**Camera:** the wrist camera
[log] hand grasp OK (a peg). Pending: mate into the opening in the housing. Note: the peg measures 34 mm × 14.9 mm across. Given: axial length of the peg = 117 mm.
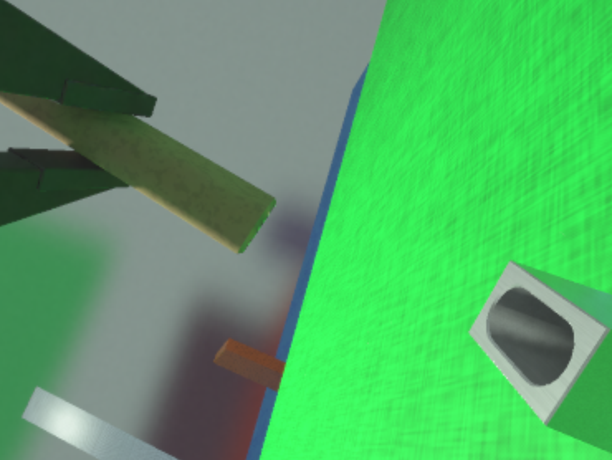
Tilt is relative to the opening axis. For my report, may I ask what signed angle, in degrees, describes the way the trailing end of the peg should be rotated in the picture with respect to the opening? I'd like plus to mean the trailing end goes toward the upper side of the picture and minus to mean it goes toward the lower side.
-11°
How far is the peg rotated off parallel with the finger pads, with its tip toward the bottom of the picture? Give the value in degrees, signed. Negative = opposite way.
10
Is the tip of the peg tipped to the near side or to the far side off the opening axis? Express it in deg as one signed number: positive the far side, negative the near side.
-5
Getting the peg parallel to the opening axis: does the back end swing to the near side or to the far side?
Near side
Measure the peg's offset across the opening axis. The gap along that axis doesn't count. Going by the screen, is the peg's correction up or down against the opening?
The correction is down on the screen.
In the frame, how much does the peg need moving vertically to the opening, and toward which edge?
2 mm, toward the bottom edge
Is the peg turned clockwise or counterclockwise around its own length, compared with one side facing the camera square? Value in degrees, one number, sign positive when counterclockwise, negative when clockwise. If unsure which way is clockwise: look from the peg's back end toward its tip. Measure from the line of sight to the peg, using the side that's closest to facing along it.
-14
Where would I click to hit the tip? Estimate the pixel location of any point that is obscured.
(260, 226)
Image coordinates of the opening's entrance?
(524, 330)
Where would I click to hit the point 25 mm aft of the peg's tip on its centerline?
(186, 181)
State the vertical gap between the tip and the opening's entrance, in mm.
68 mm
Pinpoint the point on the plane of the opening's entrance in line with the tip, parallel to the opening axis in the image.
(527, 325)
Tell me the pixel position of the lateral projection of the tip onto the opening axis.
(258, 231)
